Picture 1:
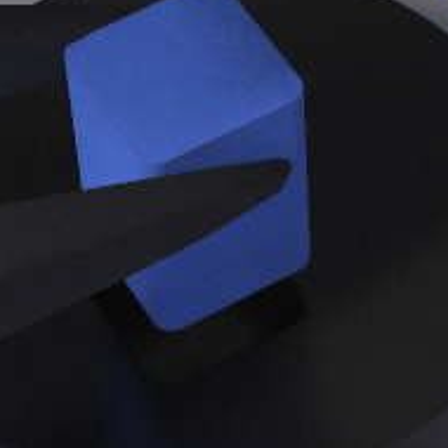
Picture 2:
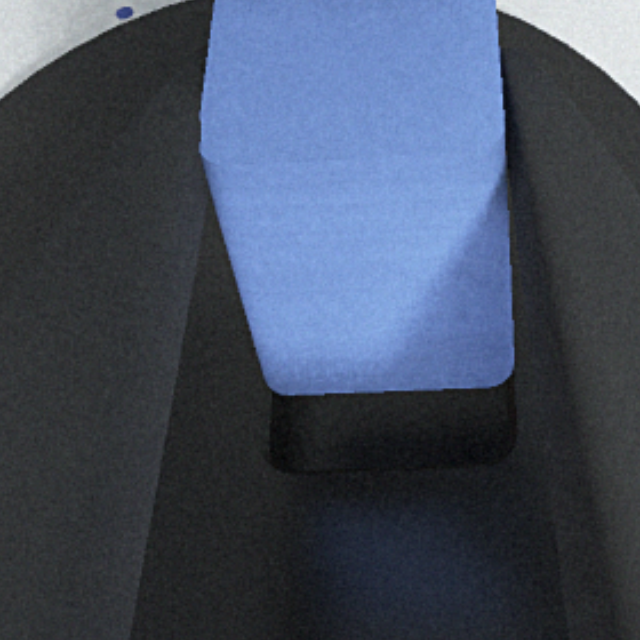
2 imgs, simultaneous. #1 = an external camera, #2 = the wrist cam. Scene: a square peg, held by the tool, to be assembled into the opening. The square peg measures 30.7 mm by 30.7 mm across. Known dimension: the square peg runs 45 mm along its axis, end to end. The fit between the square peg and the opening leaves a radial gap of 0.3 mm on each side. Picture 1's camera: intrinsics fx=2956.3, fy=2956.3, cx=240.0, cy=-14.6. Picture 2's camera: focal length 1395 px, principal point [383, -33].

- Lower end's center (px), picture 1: [197, 238]
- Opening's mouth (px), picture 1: [192, 288]
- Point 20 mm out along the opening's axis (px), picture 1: [186, 220]
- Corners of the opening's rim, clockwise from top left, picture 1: [74, 266], [224, 194], [312, 311], [159, 389]
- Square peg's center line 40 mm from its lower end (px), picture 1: [184, 91]
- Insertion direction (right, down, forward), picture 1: [0.04, 0.67, 0.74]
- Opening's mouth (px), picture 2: [388, 352]
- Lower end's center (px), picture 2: [388, 281]
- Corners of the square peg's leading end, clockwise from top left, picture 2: [276, 189], [501, 178], [516, 386], [261, 396]
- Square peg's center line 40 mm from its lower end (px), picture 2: [357, 76]
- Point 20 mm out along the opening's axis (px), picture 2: [374, 270]
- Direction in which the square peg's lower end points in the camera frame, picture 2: [0.09, 0.71, 0.70]
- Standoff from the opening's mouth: 15.5 mm
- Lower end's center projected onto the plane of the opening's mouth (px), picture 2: [397, 344]
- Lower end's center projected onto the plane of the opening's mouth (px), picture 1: [202, 291]

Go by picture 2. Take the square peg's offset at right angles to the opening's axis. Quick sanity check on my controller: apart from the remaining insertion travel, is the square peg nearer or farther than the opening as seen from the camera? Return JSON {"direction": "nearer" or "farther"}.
{"direction": "farther"}

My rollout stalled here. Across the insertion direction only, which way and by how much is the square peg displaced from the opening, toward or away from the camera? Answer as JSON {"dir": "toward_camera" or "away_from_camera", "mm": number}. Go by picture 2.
{"dir": "away_from_camera", "mm": 1.0}

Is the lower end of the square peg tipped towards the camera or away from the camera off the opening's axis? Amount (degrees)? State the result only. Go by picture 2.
0°

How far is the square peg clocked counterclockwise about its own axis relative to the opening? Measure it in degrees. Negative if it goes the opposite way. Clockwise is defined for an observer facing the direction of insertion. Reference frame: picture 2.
0

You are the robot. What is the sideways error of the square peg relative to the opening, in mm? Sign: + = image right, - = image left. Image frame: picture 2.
+1.5 mm

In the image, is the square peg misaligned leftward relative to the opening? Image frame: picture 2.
No

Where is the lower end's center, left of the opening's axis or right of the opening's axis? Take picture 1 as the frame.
Right

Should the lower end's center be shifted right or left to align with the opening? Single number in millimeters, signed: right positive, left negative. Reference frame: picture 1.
-1.7

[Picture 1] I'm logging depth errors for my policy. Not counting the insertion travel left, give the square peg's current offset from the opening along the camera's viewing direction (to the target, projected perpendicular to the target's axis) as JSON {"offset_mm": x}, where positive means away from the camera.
{"offset_mm": -0.7}
